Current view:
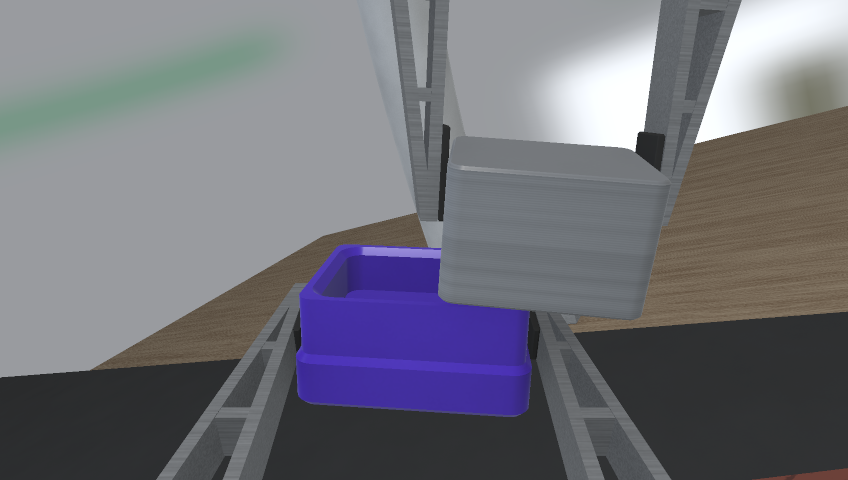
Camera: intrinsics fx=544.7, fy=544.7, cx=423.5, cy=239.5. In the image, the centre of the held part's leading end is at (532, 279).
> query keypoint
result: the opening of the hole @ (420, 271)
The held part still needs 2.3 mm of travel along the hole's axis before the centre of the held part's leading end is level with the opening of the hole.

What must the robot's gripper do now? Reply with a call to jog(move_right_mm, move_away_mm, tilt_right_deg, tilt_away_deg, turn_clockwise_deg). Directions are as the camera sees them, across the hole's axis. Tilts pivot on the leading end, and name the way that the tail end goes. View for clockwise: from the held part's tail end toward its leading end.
jog(-28.3, 7.8, -3, 4, 0)
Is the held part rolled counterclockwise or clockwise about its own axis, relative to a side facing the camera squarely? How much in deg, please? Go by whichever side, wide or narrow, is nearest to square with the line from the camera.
Counterclockwise, 8.3 degrees
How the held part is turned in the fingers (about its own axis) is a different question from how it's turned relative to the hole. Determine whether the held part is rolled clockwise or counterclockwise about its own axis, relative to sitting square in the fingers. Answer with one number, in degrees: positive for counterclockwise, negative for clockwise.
-11.2
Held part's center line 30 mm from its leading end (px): (549, 158)
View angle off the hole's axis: 70.1 degrees
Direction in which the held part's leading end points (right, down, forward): [-0.06, 0.93, 0.36]
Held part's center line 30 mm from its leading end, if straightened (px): (542, 156)
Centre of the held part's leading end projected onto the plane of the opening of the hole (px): (531, 288)
